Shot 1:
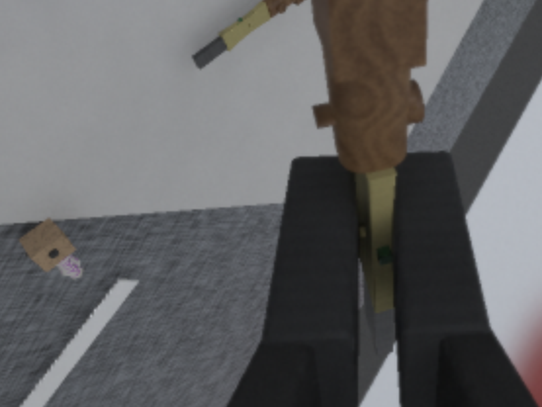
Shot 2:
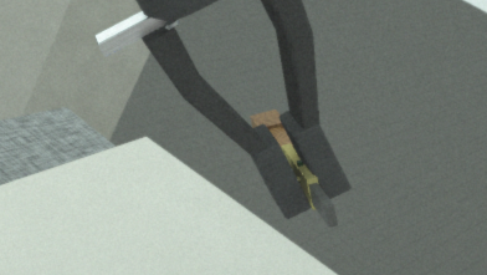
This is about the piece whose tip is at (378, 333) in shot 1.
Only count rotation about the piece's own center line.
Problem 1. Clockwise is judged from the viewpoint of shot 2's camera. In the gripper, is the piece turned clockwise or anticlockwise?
clockwise
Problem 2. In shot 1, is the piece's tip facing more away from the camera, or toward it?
away
